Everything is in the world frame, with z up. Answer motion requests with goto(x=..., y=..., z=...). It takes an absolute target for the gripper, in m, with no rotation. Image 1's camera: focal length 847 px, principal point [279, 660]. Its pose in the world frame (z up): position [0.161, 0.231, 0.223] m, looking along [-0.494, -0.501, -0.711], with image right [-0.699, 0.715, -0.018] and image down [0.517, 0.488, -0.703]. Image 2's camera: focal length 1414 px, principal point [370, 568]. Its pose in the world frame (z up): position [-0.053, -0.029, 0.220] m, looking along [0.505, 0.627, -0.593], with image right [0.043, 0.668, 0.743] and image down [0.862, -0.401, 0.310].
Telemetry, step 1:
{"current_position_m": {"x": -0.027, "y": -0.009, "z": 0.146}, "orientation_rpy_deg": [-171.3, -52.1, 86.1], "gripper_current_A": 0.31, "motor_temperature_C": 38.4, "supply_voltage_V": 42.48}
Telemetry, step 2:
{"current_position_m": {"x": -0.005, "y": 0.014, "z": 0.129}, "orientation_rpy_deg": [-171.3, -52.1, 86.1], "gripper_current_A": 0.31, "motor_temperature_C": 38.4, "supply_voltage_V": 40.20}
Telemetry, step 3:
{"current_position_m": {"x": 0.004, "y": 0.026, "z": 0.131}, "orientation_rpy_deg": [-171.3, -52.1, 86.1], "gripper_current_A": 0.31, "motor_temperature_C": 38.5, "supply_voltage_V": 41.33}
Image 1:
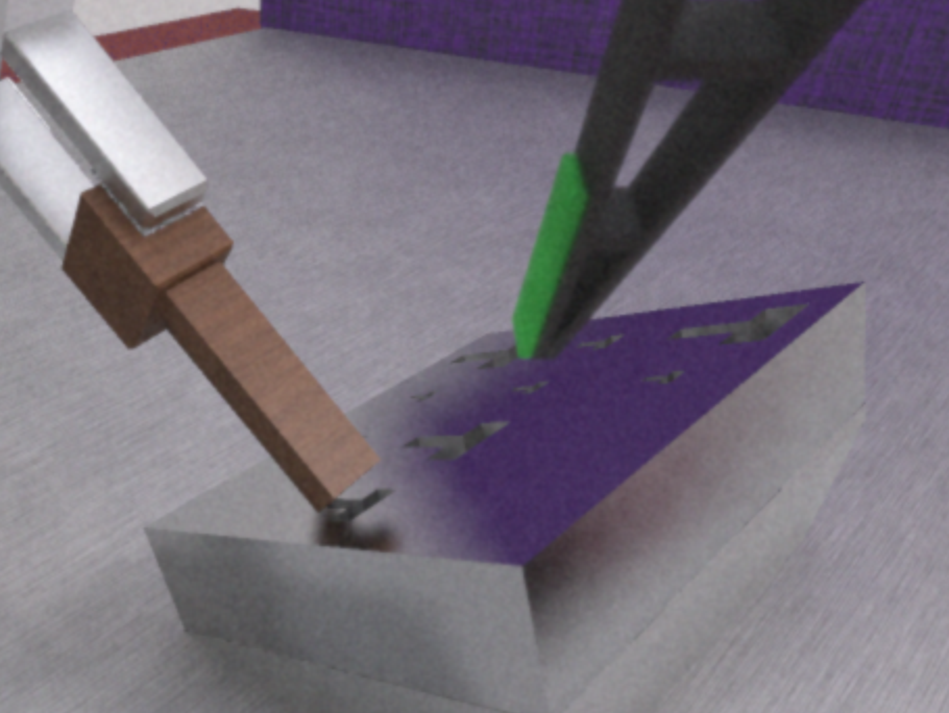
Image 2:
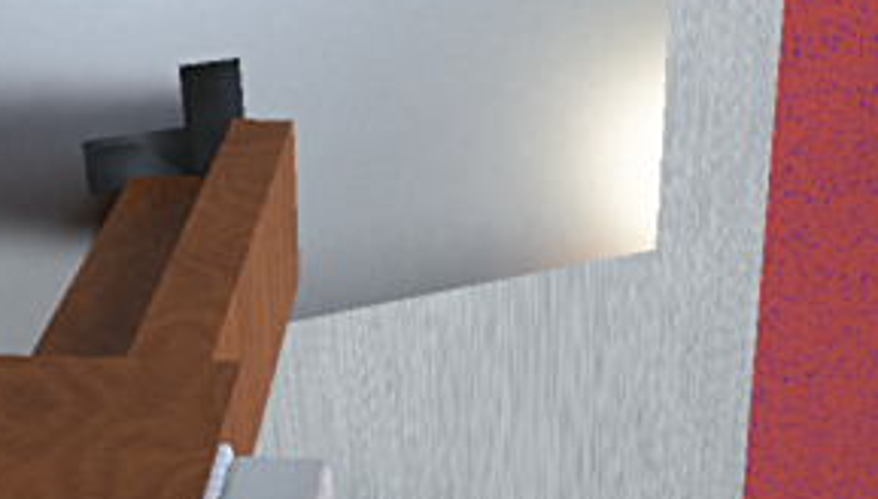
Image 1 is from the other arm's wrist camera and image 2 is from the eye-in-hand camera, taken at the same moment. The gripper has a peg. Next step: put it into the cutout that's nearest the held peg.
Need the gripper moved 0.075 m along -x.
goto(x=-0.071, y=0.026, z=0.131)
